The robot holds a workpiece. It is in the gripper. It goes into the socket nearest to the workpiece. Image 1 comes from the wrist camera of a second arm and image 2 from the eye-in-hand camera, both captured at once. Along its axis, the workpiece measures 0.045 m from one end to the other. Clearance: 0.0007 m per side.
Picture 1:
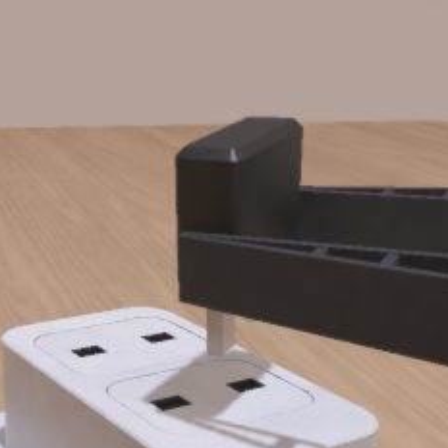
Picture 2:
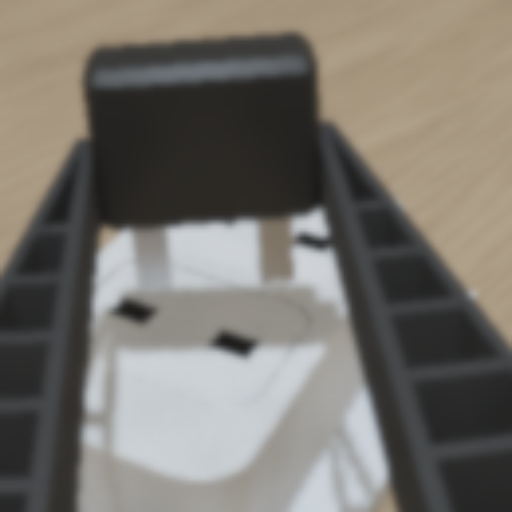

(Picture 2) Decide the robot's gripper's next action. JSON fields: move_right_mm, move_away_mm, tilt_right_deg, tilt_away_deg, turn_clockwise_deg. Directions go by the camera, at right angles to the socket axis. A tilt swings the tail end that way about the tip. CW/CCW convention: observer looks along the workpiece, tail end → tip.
{"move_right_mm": -6.3, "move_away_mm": 3.9, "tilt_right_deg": 4, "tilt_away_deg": -2, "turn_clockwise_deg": 30}
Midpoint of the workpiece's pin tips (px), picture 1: (239, 334)
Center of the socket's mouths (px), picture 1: (209, 393)
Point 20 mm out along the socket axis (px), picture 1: (214, 312)
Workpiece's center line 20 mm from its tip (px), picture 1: (240, 250)
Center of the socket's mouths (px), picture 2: (182, 327)
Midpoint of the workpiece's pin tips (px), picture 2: (216, 282)
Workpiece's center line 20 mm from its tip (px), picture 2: (208, 187)
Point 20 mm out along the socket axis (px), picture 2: (181, 242)
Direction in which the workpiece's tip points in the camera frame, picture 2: [0.05, 0.92, 0.40]
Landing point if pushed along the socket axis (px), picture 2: (215, 340)
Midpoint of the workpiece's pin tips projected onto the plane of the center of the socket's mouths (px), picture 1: (235, 388)
